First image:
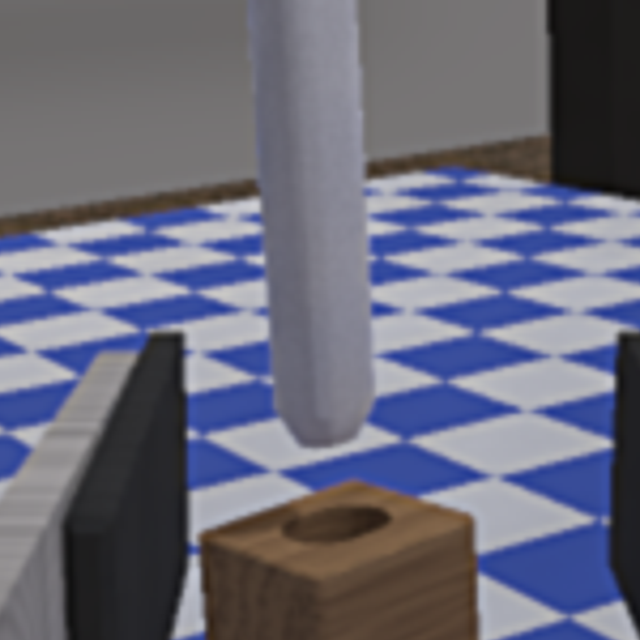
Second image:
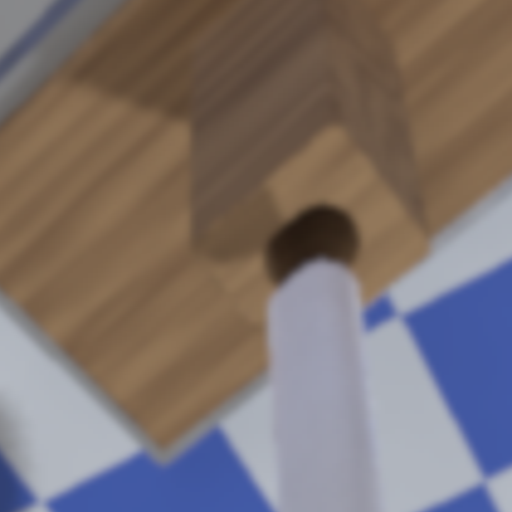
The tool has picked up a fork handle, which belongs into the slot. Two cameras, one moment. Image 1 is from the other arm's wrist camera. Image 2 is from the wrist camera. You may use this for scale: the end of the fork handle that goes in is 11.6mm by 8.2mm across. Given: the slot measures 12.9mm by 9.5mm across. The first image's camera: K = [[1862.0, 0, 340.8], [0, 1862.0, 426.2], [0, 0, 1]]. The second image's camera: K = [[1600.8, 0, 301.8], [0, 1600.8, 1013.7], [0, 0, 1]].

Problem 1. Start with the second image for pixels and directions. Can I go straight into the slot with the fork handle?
Yes. It's lined up and straight, so guide it straight in.
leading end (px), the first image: [327, 439]
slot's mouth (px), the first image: [336, 524]
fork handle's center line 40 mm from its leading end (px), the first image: [305, 58]
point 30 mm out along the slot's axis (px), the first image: [320, 249]
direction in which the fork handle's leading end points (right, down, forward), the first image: [0.05, 0.95, 0.30]
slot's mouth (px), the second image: [311, 250]
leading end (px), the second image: [311, 287]
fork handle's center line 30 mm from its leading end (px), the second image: [323, 430]
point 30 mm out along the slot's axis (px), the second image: [323, 383]
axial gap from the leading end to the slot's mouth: 0.95 cm
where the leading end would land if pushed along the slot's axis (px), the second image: [308, 248]
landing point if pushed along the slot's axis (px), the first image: [332, 523]
